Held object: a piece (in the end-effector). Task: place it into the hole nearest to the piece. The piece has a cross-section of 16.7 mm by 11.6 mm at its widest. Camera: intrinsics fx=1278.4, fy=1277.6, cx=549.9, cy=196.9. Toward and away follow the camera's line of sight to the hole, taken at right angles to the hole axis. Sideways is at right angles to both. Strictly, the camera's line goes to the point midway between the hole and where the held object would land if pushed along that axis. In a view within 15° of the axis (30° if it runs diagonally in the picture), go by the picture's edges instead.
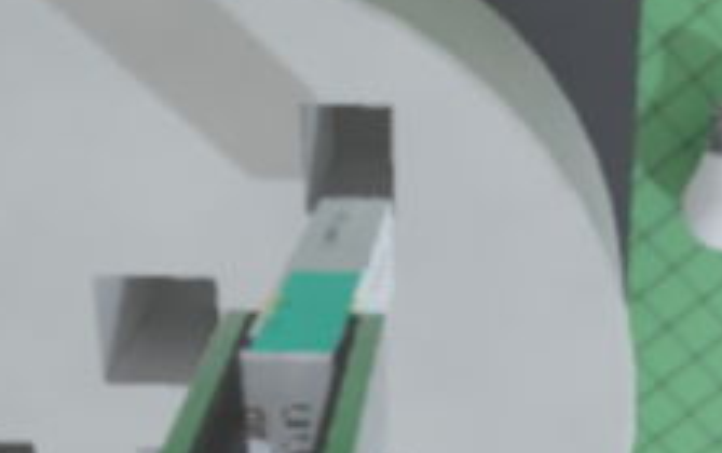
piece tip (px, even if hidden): (358, 244)
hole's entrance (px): (348, 161)
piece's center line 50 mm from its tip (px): (303, 377)
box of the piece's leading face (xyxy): [326, 200, 389, 287]
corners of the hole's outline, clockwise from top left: (299, 102), (392, 104), (395, 217), (305, 215)
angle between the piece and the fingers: 5 degrees
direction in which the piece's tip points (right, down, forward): [0.00, -0.32, 0.95]
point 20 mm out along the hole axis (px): (331, 202)
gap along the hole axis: 1.49 cm
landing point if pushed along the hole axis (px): (369, 211)
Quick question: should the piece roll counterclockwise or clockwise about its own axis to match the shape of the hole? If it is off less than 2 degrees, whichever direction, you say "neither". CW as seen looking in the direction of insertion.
neither
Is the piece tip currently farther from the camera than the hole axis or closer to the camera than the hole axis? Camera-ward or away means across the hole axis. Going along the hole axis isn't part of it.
farther
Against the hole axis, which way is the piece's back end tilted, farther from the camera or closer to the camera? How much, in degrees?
closer, 2 degrees
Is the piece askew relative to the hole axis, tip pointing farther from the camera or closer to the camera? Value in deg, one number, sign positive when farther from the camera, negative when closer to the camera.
2
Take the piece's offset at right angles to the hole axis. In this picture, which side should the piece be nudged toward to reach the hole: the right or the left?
It should be nudged toward the left.
